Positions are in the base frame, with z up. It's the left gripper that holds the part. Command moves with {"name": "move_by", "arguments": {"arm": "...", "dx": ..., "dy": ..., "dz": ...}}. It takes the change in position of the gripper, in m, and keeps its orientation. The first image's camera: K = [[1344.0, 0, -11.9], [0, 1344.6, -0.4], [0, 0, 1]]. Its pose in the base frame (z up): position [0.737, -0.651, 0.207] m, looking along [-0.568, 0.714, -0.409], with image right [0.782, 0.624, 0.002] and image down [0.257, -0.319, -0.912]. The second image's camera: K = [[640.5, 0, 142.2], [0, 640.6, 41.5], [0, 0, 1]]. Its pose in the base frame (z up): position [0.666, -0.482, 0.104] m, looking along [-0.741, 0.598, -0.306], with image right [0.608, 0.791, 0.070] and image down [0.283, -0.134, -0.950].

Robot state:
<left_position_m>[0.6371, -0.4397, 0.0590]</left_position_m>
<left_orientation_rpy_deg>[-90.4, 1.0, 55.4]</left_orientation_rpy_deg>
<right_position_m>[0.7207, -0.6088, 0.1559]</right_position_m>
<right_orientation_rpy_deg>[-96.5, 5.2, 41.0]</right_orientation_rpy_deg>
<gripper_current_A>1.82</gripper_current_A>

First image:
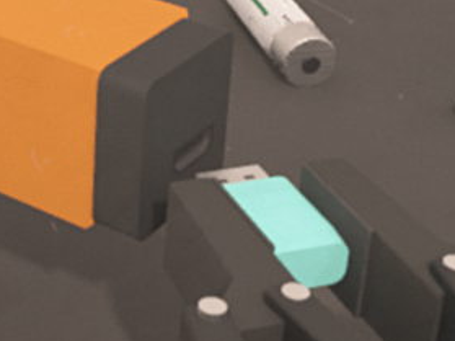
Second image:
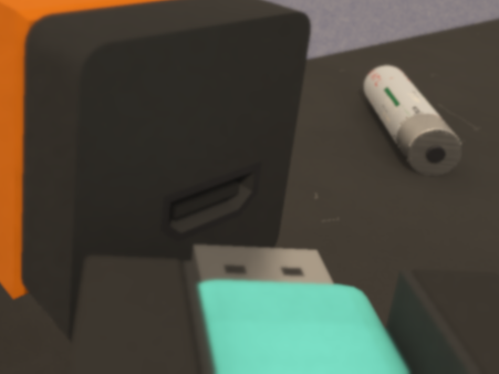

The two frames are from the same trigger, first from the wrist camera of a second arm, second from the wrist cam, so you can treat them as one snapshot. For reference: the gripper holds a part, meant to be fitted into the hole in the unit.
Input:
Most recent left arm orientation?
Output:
[-90.4, 1.0, 55.4]

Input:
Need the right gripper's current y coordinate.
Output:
-0.6088

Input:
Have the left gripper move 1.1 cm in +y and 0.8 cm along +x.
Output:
{"name": "move_by", "arguments": {"arm": "left", "dx": 0.0080, "dy": 0.0110, "dz": 0.0000}}

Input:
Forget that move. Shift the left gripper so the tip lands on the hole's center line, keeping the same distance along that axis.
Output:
{"name": "move_by", "arguments": {"arm": "left", "dx": 0.0000, "dy": 0.0028, "dz": 0.0017}}
